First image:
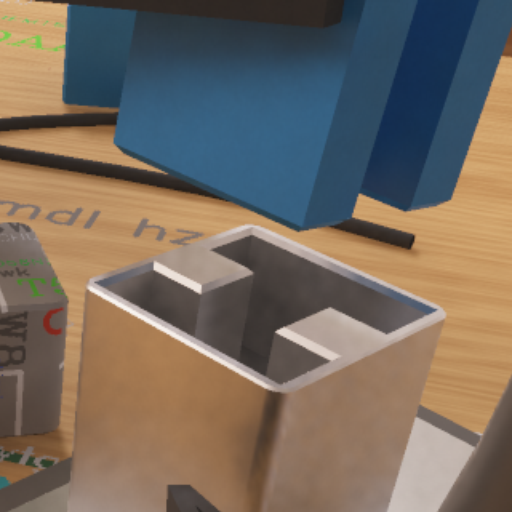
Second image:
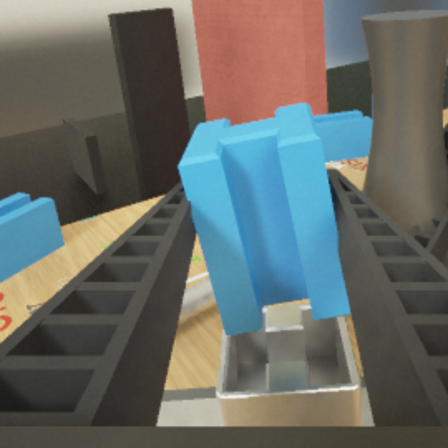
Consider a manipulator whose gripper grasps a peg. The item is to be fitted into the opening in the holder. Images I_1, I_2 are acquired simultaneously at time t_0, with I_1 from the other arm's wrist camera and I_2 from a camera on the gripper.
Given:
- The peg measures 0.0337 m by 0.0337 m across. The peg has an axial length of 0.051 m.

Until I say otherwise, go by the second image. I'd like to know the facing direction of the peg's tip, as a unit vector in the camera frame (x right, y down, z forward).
[0.20, 0.92, 0.33]
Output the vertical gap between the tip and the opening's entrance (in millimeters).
18.5 mm
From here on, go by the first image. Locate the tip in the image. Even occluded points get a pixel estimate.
(279, 179)
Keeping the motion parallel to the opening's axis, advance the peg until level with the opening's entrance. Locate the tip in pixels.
(257, 299)
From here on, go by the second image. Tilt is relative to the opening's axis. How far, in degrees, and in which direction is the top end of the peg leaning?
6.9° to the left
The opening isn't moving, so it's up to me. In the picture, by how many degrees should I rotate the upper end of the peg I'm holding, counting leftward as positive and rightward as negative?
-6.9°
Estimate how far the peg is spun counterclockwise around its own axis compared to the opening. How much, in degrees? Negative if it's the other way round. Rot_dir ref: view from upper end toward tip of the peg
-0.6
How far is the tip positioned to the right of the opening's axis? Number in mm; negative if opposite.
1.6
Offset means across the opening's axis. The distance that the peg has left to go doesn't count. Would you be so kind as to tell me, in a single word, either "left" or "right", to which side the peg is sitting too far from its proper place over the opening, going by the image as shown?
right
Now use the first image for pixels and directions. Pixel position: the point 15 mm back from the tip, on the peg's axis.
(309, 68)
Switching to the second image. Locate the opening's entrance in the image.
(285, 343)
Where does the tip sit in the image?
(286, 291)
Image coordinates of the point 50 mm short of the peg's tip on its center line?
(250, 130)
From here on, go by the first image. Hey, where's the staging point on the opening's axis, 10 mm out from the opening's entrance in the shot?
(276, 233)
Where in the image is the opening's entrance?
(264, 296)
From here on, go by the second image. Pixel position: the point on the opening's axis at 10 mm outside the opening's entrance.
(283, 315)
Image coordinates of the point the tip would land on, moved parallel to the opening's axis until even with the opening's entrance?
(290, 342)
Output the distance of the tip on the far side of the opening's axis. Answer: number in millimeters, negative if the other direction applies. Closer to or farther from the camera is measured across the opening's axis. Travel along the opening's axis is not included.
0.0
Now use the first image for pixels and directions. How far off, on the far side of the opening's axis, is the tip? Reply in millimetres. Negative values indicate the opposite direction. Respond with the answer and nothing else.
-1.3
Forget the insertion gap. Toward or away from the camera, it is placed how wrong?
Too much toward the camera
